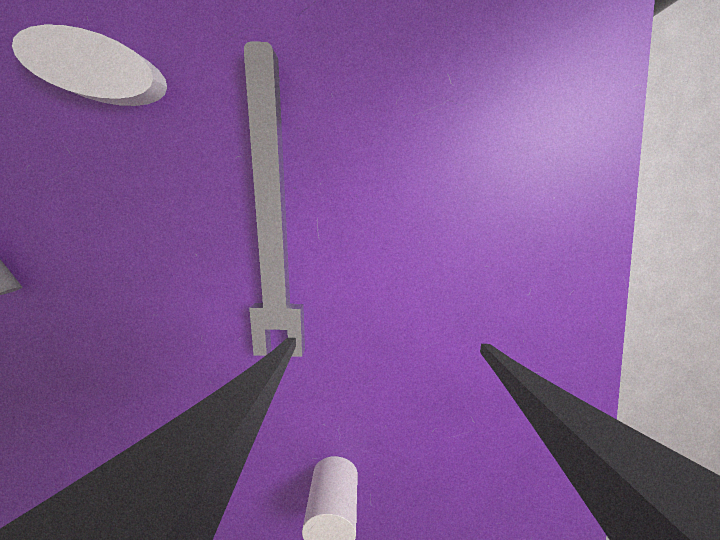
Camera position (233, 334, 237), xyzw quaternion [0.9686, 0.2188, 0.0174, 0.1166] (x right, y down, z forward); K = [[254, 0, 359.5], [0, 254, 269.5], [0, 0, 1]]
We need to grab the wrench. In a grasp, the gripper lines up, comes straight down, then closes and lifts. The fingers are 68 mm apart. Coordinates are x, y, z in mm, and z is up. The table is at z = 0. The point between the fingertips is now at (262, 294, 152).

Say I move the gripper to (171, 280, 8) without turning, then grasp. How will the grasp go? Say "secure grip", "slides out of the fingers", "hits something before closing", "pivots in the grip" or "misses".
secure grip
